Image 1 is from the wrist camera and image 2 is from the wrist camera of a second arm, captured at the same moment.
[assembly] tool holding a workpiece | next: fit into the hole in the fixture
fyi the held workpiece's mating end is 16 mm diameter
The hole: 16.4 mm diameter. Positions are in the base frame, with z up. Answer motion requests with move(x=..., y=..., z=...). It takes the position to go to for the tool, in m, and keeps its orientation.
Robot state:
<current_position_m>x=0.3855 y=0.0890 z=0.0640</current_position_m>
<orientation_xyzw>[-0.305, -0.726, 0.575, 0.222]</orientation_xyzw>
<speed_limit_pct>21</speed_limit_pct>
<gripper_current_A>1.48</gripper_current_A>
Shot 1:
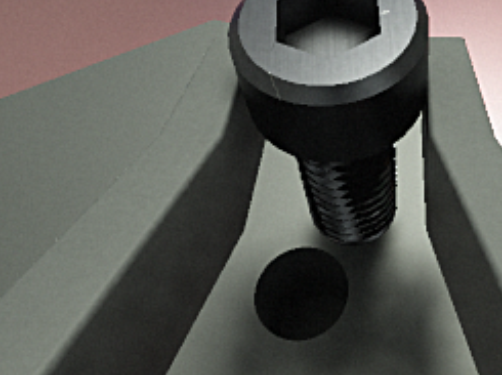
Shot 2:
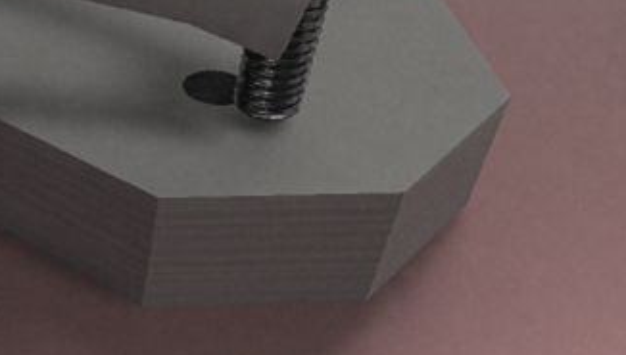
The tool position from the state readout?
x=0.3855 y=0.0890 z=0.0640
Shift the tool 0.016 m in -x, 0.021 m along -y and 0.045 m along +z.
move(x=0.3695, y=0.0680, z=0.1090)
